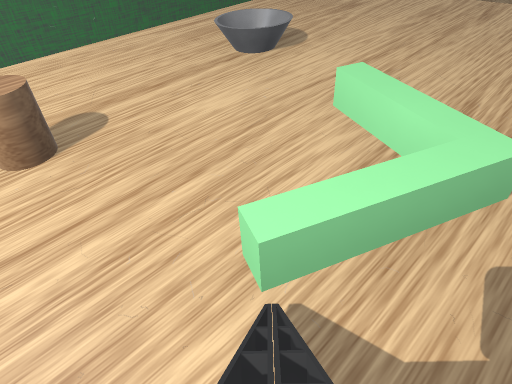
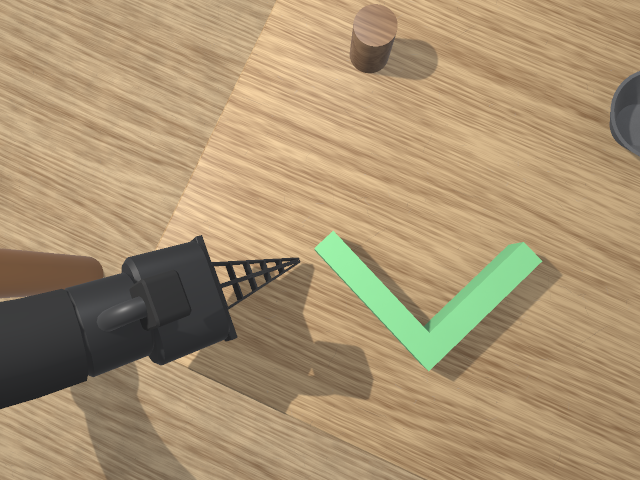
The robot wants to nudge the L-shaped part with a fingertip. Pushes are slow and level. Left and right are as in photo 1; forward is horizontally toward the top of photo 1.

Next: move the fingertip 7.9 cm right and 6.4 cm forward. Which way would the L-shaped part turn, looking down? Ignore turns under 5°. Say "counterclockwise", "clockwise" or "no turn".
no turn

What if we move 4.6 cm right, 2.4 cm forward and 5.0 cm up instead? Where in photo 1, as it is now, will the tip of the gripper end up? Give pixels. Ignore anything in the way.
[403, 165]

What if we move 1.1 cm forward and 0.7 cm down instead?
[271, 300]

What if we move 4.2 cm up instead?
[269, 237]

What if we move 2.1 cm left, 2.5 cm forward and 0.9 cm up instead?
[219, 250]

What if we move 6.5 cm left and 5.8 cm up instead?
[36, 207]
